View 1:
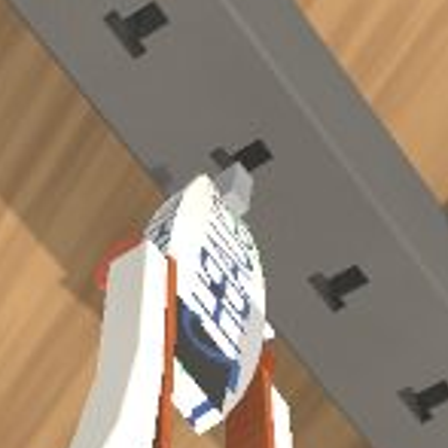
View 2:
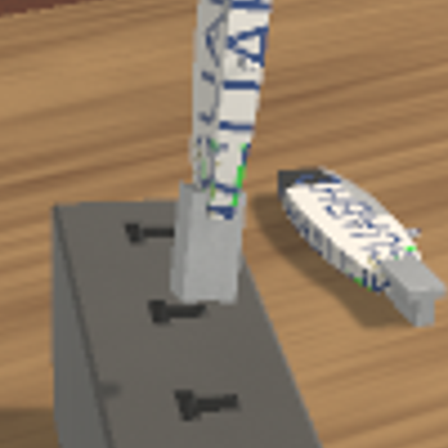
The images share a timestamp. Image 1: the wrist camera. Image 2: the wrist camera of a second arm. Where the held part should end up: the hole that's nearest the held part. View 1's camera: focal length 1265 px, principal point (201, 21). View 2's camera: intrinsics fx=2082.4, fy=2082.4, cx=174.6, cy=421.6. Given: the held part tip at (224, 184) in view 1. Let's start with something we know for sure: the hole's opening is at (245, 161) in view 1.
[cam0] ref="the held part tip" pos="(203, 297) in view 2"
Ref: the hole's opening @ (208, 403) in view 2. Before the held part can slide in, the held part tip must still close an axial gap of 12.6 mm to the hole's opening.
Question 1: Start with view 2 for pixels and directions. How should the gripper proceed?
Swing the held part's back end 4° to the left and 15° toward the viewer, pivoting on its tip. Roll it 4° clockwise, as seen from its back end. Shift the held part 1 mm to the right and 4 mm toward the viewer. Then slide it straight in.
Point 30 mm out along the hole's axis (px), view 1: (243, 282)
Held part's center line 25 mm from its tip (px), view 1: (211, 246)
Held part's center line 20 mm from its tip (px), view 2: (219, 138)
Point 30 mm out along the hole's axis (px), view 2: (215, 182)
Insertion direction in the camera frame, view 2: [-0.02, 0.87, 0.49]
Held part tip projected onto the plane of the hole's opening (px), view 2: (201, 386)
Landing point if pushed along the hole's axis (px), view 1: (226, 139)
